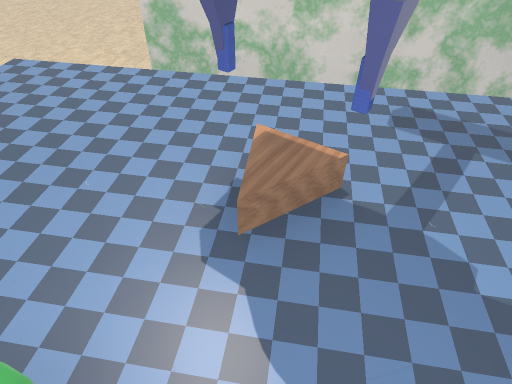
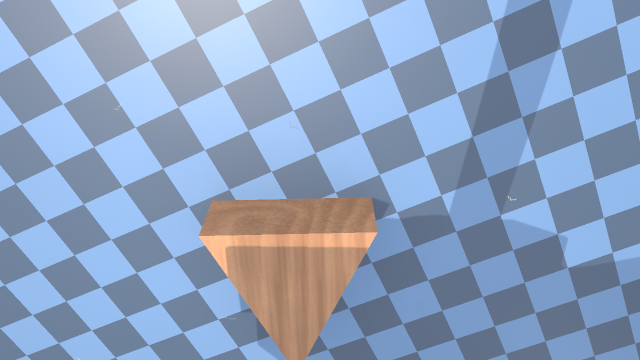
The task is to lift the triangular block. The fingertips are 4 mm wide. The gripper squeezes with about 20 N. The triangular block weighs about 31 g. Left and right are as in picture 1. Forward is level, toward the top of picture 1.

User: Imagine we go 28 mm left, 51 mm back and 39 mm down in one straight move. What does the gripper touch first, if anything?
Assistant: Nothing
